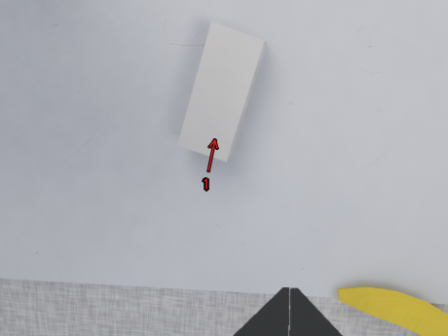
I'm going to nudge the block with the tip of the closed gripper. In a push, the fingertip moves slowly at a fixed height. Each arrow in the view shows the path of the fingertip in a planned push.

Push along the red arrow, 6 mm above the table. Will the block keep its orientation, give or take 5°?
Yes.
